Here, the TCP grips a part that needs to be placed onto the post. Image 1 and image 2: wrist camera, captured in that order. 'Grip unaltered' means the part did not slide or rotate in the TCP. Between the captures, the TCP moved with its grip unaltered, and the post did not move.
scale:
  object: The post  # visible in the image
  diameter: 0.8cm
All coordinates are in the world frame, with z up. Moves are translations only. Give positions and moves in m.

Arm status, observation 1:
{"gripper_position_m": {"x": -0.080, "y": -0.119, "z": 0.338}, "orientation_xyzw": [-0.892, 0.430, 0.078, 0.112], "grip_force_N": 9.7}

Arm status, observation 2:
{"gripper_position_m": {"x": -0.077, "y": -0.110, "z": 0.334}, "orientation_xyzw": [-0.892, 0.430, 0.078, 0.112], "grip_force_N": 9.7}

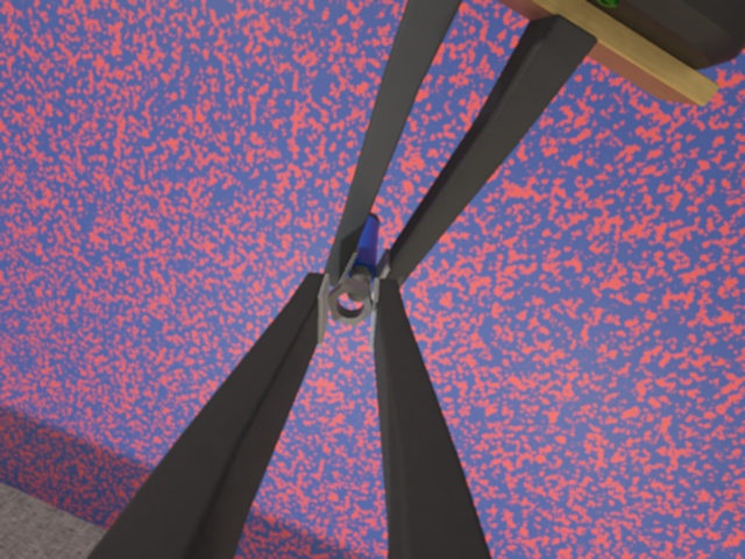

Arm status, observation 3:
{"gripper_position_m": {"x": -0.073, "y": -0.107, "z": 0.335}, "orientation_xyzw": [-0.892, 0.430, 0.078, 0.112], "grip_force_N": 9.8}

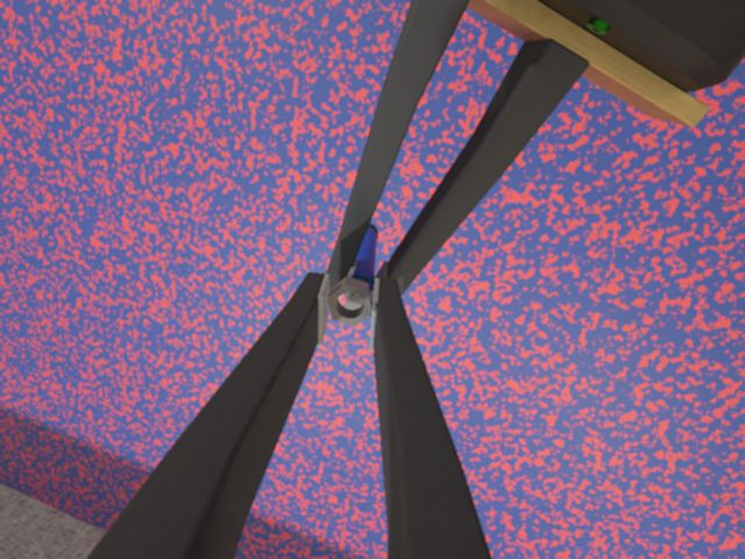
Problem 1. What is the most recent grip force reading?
9.8 N
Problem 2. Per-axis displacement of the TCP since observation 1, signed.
{"x": 0.007, "y": 0.012, "z": -0.003}
